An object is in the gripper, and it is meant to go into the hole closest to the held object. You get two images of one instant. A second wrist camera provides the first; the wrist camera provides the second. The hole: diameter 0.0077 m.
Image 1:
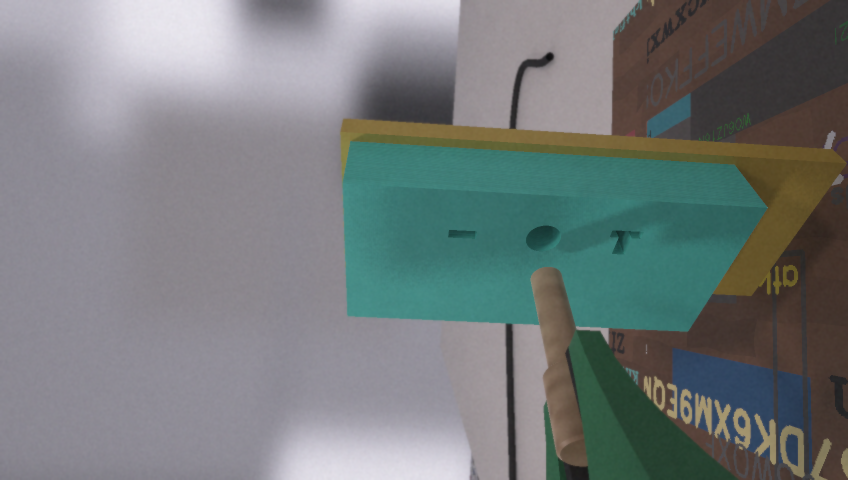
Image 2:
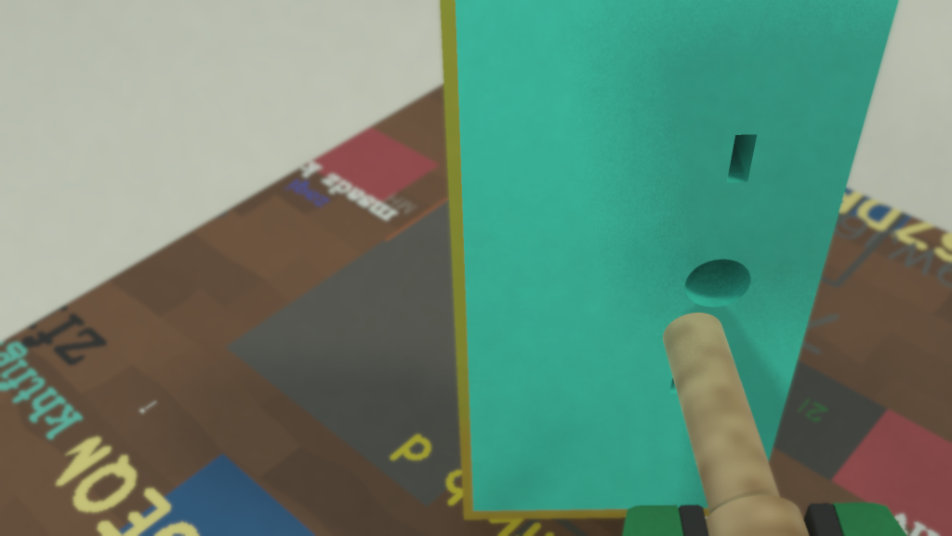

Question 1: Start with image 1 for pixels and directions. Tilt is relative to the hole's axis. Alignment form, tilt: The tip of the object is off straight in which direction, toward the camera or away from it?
The tip is off straight by 3.1° away from the camera.

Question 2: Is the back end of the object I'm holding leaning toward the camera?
Yes.

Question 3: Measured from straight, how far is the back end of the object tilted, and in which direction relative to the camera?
3.1°, toward the camera

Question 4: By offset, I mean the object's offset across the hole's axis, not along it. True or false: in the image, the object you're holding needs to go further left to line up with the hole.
False

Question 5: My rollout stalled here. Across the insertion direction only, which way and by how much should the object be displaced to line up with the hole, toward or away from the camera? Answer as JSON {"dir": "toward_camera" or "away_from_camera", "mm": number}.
{"dir": "toward_camera", "mm": 4}

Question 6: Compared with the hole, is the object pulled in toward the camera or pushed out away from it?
Pushed out
